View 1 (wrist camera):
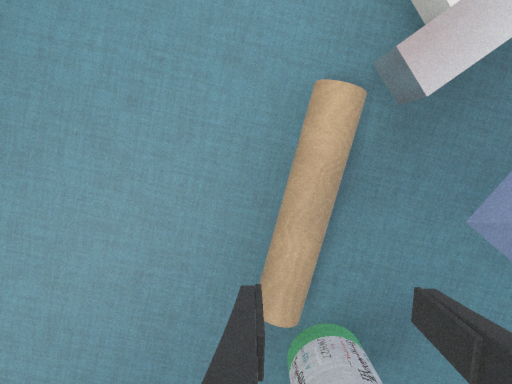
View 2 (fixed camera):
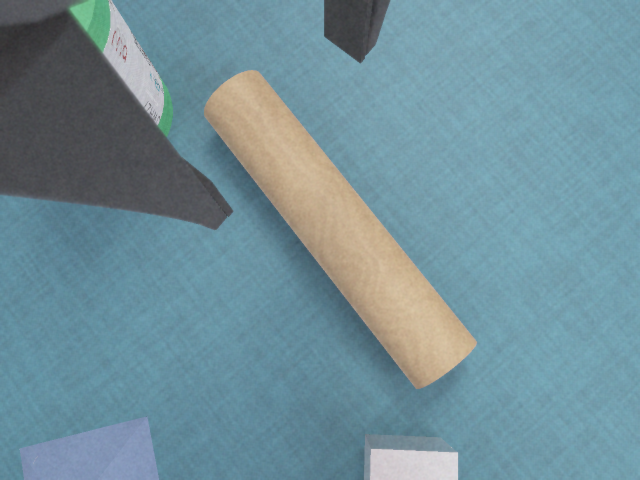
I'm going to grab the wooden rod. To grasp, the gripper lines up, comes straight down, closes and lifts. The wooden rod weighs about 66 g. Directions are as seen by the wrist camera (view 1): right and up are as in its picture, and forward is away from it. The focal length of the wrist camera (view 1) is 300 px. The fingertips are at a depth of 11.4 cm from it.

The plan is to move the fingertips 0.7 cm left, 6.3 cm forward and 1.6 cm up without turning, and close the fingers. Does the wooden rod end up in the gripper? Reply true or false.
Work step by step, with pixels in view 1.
Open fingertips: [247, 234] and [344, 236]
Their height above the table: 2.7 cm
Way in: clear.
The fingers overlap it by 0.4 cm from their tips.
They meet a corner or a slope.
That's too steep for friction to hold.
Answer: false
